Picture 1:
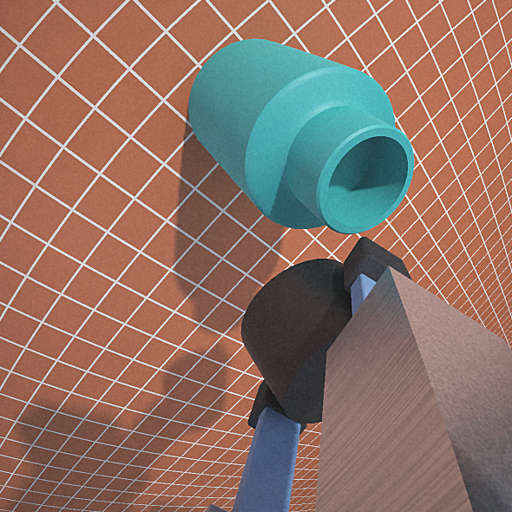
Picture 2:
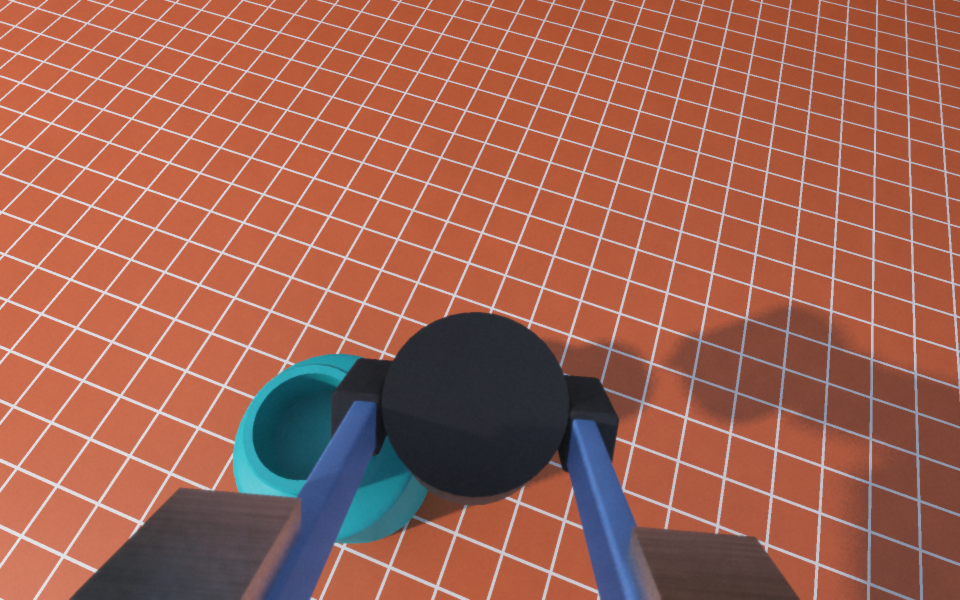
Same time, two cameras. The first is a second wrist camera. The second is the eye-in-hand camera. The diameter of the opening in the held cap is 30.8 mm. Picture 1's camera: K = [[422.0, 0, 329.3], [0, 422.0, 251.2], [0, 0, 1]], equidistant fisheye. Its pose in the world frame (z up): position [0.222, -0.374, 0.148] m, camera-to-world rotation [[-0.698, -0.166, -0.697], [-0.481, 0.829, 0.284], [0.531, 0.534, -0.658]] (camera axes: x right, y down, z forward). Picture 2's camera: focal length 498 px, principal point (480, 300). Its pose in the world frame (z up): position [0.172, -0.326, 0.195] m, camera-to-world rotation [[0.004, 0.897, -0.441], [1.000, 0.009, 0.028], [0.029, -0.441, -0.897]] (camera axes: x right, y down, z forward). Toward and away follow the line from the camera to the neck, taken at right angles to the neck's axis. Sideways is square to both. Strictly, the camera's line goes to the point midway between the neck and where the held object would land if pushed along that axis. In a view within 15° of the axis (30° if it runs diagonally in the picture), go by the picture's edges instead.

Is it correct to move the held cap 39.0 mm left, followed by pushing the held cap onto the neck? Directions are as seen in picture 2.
Yes. It's already straight, so go ahead.
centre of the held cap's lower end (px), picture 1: (301, 312)
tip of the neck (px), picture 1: (370, 183)
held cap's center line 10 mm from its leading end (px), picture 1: (319, 337)
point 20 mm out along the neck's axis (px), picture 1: (424, 222)
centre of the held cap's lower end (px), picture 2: (473, 423)
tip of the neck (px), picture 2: (307, 424)
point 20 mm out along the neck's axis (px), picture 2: (278, 402)
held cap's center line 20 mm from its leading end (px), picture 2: (475, 402)
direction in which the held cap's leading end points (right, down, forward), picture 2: [-0.03, 0.43, 0.90]
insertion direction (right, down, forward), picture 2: [-0.03, 0.44, 0.90]
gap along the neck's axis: 2.2 mm
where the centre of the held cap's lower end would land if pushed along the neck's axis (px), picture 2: (473, 425)
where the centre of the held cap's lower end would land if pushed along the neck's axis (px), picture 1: (297, 307)
